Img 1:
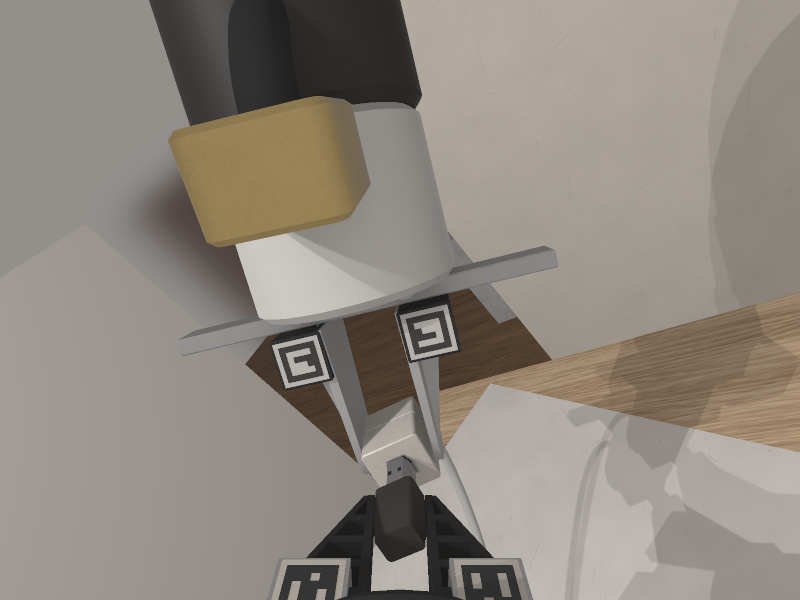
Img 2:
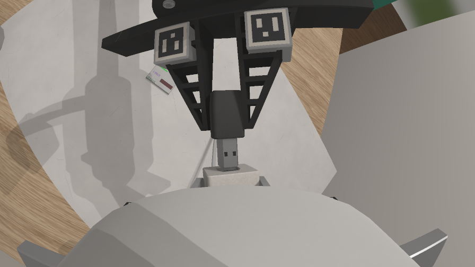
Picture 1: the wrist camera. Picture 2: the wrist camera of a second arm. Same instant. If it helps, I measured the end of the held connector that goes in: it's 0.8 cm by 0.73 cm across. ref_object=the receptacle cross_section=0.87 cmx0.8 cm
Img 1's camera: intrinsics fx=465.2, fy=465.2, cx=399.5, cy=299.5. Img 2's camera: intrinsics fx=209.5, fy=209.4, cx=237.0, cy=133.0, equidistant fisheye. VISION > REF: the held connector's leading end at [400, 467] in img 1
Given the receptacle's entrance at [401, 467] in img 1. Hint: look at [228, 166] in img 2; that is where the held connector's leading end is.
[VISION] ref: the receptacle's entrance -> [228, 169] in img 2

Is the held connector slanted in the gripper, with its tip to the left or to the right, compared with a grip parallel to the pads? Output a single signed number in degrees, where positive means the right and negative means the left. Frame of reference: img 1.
0

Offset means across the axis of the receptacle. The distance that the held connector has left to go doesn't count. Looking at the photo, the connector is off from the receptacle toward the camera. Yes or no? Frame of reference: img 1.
Yes

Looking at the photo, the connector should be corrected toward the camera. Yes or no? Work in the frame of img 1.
No

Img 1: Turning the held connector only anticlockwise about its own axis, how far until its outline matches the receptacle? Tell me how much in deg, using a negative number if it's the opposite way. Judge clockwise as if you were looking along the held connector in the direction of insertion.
-1

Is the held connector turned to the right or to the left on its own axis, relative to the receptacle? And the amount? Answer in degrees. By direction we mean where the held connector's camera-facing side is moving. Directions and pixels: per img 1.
Left, 1 degree

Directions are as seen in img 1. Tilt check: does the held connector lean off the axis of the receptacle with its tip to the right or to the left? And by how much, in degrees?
Right, 1 degree
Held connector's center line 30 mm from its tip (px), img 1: [400, 540]
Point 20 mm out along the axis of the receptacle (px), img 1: [402, 513]
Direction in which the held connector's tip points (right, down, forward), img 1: [0.00, -0.33, 0.94]
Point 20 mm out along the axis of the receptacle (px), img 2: [226, 122]
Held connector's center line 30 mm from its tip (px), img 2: [225, 94]
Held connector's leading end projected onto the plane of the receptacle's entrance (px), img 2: [229, 169]
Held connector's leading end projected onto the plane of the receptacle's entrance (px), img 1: [399, 464]
